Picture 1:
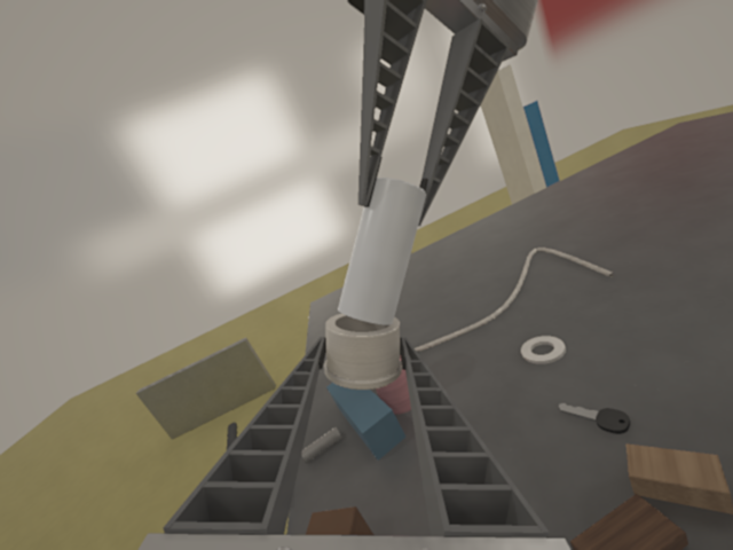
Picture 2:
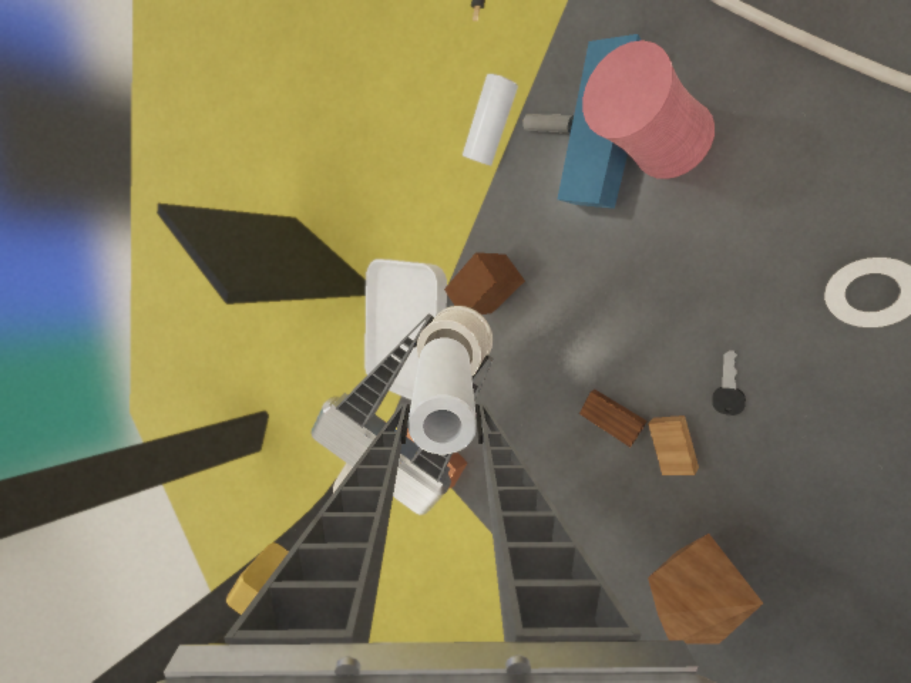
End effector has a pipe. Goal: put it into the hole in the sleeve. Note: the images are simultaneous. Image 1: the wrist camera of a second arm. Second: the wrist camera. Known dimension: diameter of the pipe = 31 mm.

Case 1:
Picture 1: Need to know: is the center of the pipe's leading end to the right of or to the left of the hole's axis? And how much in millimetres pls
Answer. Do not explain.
right, 1.4 mm

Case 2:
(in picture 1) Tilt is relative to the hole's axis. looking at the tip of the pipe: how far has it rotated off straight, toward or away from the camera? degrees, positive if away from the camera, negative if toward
-9°

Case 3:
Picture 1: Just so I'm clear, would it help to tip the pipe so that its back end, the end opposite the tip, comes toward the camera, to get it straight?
Yes

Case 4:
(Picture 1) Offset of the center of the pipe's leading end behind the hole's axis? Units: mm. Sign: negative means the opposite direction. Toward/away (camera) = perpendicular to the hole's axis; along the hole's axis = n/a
-3.9
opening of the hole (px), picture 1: (362, 322)
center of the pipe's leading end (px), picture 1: (365, 316)
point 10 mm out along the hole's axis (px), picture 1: (362, 305)
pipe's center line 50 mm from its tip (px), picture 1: (387, 227)
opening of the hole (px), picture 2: (448, 352)
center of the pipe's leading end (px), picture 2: (444, 361)
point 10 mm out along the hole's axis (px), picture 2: (443, 358)
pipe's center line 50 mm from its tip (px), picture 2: (443, 401)
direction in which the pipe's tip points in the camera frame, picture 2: [-0.01, -0.35, 0.94]
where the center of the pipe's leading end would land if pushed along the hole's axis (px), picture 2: (446, 358)
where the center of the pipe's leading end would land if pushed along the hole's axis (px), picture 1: (365, 324)

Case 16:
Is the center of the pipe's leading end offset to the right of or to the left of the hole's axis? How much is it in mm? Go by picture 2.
left, 0.8 mm
